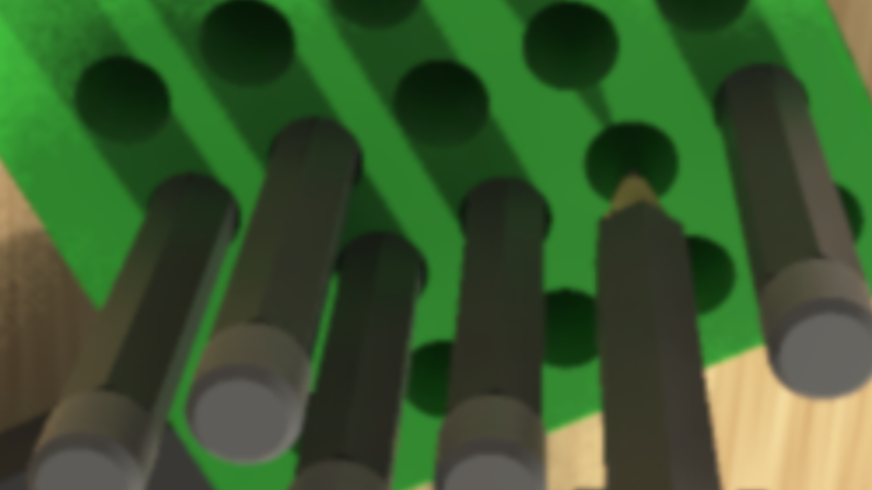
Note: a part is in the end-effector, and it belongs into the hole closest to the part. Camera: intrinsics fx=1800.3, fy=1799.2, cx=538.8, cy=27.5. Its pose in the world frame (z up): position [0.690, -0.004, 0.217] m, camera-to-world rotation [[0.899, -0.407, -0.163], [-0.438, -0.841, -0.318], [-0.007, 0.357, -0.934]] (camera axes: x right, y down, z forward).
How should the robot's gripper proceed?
It's lined up and straight, so slide it straight in.
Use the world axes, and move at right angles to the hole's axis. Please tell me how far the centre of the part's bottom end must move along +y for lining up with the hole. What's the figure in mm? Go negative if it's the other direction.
0
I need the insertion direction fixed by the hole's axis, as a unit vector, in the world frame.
[0.00, 0.00, -1.00]
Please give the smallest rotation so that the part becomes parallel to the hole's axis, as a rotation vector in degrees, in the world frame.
[0, 0, 0]
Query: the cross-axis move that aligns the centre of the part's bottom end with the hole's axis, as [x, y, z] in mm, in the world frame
[0.0, 0.0, 0.0]
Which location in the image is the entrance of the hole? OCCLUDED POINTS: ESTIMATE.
[631, 164]
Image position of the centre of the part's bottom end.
[632, 173]
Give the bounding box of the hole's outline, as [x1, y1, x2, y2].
[583, 120, 679, 207]
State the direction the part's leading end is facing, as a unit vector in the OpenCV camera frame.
[0.01, -0.36, 0.93]
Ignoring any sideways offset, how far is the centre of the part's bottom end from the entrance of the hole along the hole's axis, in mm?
2 mm
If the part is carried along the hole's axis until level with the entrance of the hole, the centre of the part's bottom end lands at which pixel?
[631, 164]
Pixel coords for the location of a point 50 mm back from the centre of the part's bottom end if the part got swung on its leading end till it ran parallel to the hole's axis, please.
[656, 432]
